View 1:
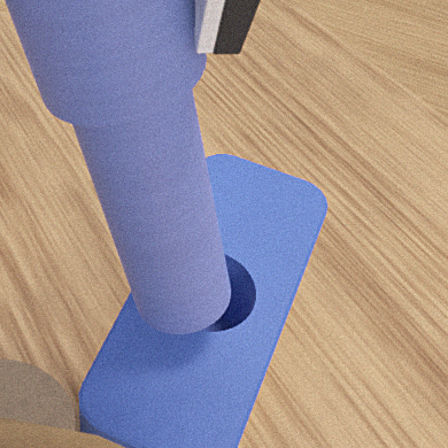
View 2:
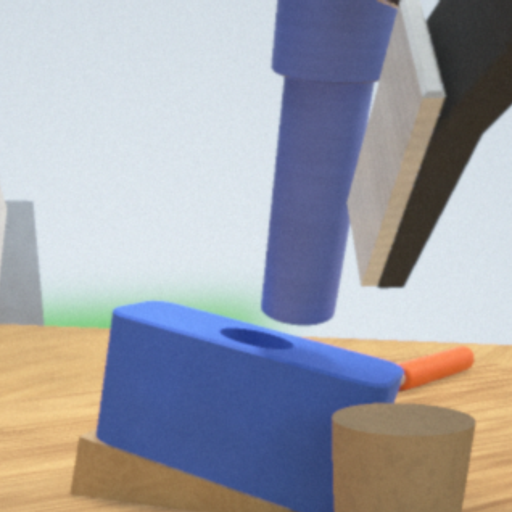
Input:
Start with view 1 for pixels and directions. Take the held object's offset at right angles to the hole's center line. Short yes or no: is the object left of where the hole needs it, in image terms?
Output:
Yes
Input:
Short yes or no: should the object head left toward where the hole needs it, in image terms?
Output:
No
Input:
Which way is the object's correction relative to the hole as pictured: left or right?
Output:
Right
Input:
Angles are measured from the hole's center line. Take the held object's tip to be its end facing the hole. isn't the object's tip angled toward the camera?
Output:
yes
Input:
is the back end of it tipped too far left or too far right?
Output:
left
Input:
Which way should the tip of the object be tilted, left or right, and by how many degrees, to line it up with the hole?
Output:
Left, 17 degrees
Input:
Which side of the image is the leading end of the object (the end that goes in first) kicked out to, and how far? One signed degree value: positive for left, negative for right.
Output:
-17°
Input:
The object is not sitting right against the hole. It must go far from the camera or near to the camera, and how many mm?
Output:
Far from the camera, by 11 mm.
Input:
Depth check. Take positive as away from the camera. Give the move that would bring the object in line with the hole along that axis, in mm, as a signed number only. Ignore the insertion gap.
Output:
+11
